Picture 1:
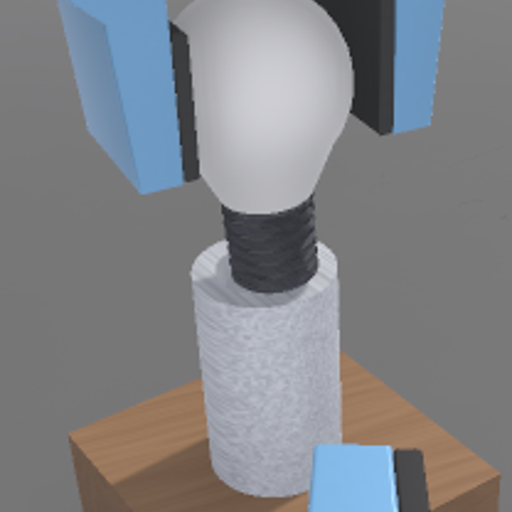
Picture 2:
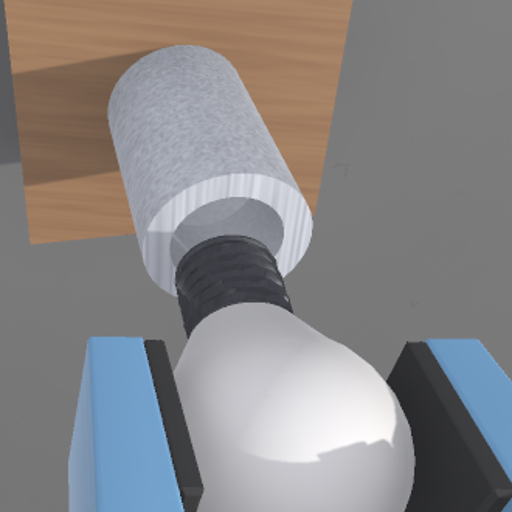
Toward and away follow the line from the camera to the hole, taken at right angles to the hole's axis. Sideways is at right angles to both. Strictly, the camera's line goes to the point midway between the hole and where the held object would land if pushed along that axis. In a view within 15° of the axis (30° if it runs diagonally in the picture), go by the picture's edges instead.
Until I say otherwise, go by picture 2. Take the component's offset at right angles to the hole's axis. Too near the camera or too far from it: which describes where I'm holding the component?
Too far from it.

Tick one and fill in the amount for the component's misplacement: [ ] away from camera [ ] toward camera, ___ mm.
Away from camera, 4 mm

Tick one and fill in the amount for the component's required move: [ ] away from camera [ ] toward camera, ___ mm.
Toward camera, 4 mm

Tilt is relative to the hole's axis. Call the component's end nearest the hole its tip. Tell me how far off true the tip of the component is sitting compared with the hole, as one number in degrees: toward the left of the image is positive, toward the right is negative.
-3°

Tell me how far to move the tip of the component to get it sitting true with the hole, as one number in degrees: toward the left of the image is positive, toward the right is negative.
3°

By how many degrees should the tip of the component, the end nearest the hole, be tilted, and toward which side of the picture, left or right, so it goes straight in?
3° to the left

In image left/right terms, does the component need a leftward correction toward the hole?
No
